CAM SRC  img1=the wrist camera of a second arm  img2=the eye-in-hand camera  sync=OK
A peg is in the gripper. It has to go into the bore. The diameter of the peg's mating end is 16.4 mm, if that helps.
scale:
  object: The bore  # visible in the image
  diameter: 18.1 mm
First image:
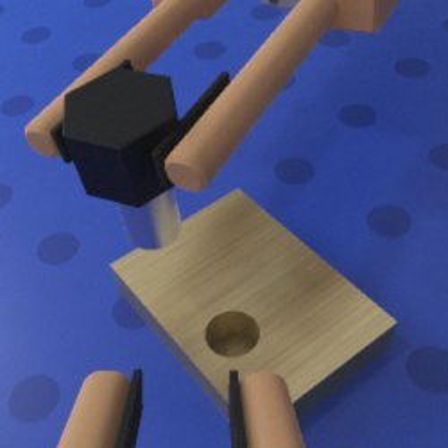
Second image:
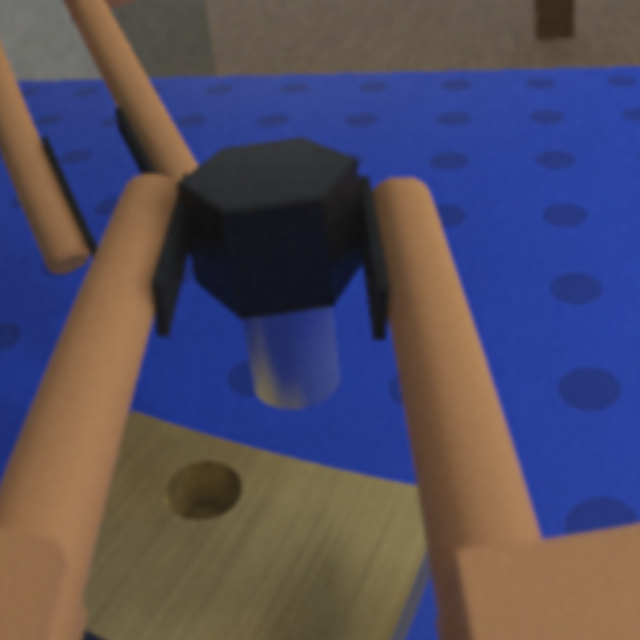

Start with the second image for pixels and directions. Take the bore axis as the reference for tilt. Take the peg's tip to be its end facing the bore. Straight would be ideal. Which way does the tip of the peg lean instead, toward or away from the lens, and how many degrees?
Toward the lens, 3°
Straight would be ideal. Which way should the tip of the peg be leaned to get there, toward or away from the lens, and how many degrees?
Away from the lens, 3°
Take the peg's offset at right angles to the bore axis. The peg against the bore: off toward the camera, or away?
toward the camera
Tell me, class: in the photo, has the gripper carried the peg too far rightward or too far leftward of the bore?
It has carried it too far rightward.
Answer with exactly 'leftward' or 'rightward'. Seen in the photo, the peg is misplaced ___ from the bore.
rightward
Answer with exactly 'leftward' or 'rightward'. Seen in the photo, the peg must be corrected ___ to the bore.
leftward
